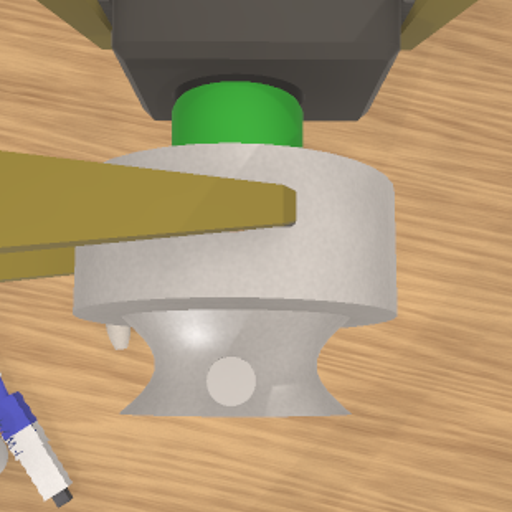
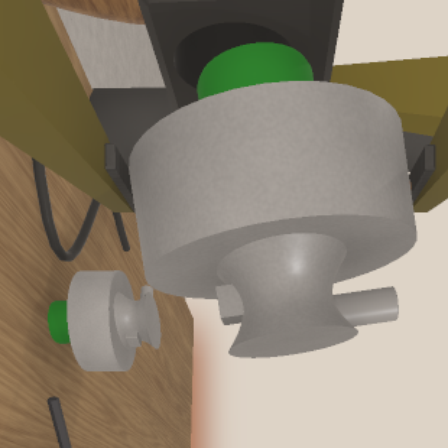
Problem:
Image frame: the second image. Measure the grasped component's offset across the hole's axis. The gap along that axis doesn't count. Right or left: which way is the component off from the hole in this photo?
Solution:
It's off to the right.
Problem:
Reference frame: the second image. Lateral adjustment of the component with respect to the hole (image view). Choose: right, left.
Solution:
Left
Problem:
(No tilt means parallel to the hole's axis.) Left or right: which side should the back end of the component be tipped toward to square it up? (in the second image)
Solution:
Left
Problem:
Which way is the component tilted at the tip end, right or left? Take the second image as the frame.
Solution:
Left
